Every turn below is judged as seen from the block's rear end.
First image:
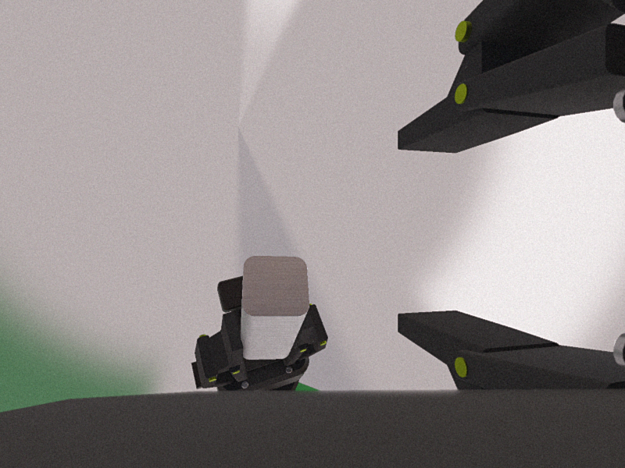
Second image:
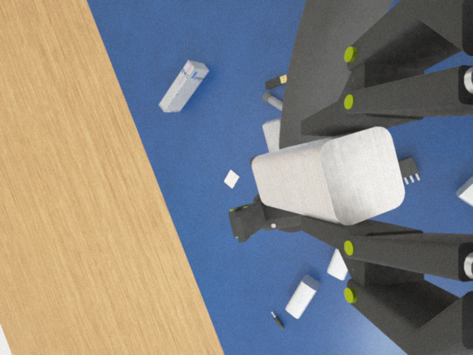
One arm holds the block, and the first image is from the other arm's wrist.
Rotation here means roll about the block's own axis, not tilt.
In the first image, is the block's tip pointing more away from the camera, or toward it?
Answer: Toward
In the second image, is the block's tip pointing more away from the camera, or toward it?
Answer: Away
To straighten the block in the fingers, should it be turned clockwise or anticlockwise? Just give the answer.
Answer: Clockwise
